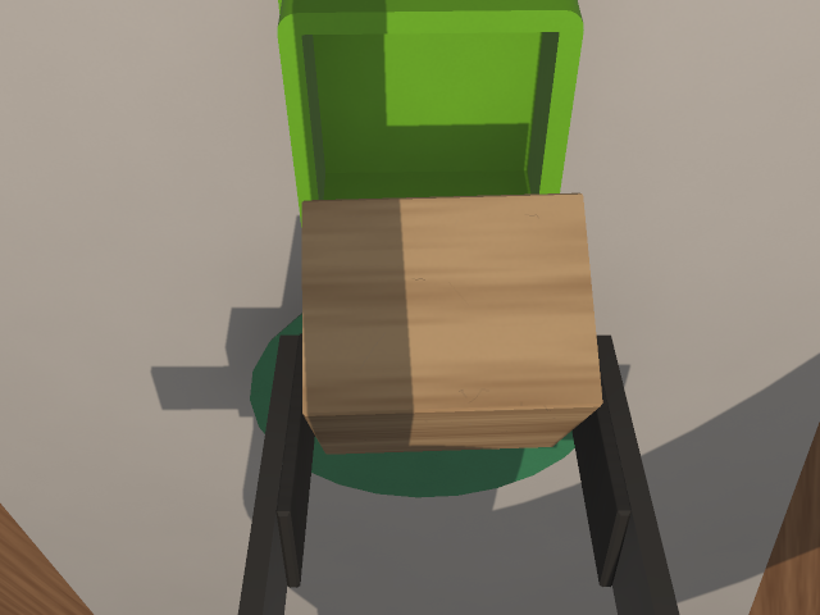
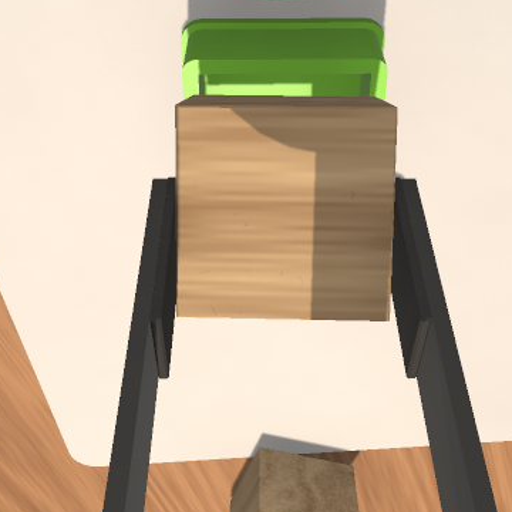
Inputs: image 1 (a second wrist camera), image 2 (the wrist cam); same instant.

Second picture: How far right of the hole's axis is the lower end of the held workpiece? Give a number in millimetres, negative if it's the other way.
-0.6
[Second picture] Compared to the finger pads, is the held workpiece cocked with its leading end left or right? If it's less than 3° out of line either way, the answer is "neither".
neither
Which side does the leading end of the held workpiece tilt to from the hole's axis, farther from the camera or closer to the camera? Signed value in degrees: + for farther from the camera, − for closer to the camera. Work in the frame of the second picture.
26
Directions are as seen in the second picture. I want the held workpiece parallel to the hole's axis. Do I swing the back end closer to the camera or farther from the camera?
farther
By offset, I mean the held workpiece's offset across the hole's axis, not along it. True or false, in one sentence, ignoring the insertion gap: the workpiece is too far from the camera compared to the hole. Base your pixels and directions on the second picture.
False, it is not too far from the camera.
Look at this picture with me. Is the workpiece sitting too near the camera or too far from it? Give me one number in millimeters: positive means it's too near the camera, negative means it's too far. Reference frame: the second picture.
+5.2 mm
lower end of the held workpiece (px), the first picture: [437, 244]
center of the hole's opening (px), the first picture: [429, 138]
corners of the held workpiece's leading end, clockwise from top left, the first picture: [301, 199], [582, 191], [541, 278], [323, 285]
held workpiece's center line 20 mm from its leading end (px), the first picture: [441, 346]
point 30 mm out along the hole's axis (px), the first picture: [433, 238]
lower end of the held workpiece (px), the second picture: [283, 184]
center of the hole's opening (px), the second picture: [283, 145]
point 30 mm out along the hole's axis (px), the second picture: [286, 209]
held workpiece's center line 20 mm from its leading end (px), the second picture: [283, 200]
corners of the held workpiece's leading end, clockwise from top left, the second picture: [194, 94], [375, 96], [369, 272], [194, 269]
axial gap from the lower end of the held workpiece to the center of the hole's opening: 26.1 mm
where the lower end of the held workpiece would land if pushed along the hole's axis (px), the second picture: [280, 131]
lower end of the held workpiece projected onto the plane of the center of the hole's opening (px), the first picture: [433, 158]
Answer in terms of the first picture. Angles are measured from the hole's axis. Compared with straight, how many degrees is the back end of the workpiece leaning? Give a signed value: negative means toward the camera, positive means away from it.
+26°
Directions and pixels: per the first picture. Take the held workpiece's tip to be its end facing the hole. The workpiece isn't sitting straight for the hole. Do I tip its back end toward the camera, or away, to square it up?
Toward
